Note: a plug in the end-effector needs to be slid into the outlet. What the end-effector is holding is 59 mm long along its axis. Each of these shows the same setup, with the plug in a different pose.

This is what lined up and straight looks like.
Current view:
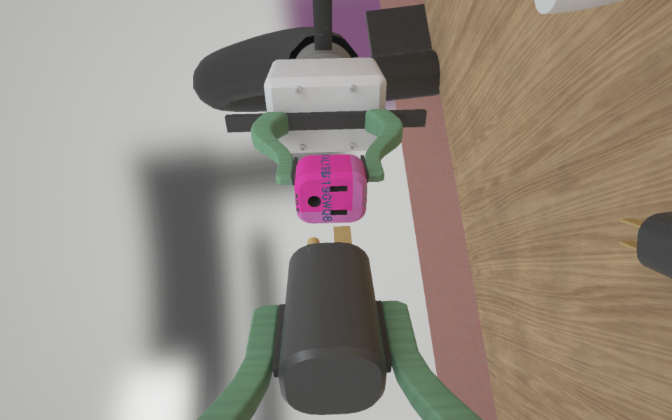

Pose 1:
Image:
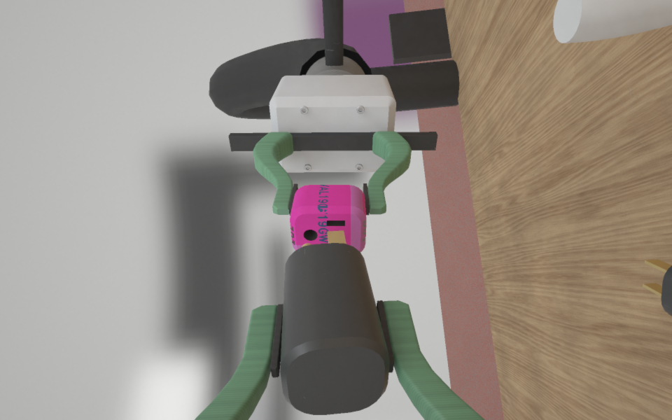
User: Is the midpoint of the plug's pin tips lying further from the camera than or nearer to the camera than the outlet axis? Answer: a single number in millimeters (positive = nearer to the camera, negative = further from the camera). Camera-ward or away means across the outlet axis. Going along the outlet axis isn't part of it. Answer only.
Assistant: +5
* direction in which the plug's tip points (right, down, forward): [-0.09, -0.48, 0.87]

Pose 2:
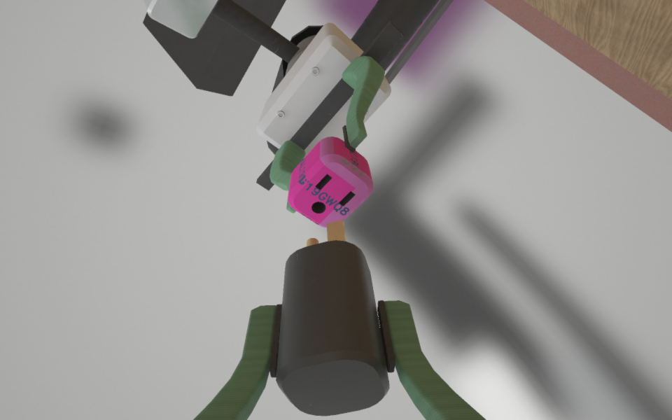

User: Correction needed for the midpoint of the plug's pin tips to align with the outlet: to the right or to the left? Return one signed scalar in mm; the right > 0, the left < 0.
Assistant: +1

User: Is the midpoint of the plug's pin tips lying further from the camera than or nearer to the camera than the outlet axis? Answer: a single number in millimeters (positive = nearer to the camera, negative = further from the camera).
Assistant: -6
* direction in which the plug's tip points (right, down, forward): [-0.05, -0.59, 0.81]

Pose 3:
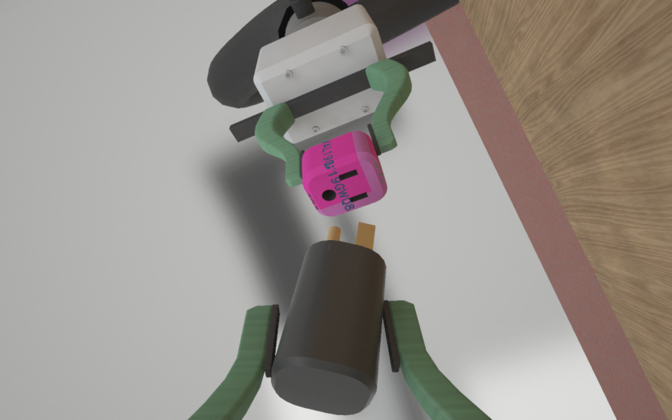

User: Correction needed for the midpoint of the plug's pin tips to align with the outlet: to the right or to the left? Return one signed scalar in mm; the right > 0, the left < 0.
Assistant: -1

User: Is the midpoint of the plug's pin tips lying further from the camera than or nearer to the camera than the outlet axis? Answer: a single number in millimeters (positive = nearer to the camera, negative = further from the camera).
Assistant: -5
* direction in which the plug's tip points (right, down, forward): [0.16, -0.65, 0.75]

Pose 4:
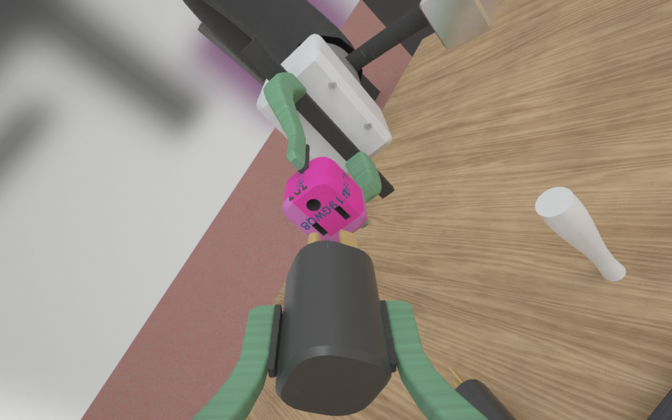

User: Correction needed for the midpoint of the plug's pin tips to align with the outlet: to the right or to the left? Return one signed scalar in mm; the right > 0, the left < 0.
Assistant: -2

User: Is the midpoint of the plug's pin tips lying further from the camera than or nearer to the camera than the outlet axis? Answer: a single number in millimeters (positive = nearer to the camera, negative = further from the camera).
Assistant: -2
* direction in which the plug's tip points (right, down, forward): [-0.04, -0.55, 0.83]

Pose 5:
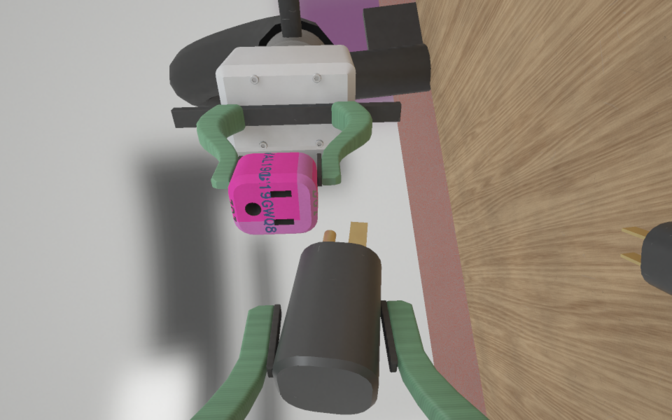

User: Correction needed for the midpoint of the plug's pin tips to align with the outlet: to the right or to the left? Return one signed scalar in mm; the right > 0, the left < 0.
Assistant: -29

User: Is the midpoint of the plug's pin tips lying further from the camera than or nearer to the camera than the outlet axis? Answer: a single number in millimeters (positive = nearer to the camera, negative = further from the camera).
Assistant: -8
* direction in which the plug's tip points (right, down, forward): [0.11, -0.63, 0.77]

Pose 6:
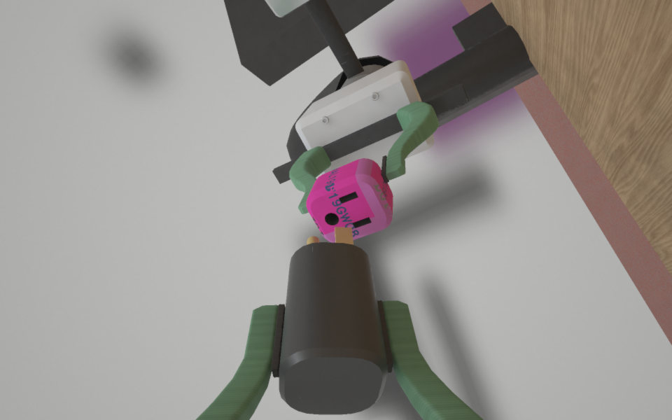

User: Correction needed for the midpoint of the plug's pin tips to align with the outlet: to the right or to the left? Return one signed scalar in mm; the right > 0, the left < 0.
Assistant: +3

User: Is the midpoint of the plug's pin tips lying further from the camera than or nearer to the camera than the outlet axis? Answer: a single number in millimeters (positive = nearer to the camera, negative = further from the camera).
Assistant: -5
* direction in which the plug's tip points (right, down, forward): [-0.04, -0.55, 0.83]

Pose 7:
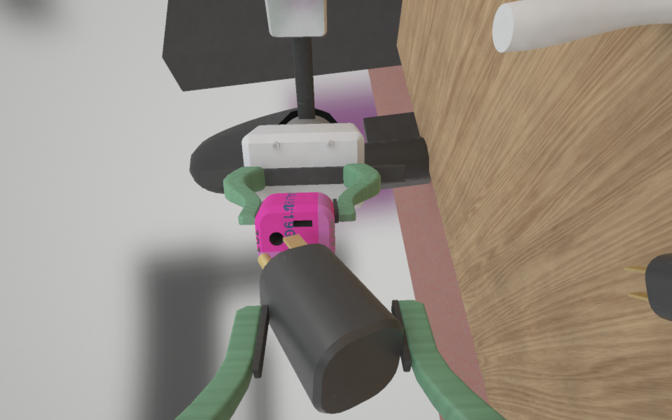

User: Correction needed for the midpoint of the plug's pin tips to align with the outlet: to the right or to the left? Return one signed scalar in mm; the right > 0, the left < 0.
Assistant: +4

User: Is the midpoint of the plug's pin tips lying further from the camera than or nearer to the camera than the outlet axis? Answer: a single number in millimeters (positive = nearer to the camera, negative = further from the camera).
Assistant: -3
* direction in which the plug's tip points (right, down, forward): [-0.49, -0.41, 0.77]
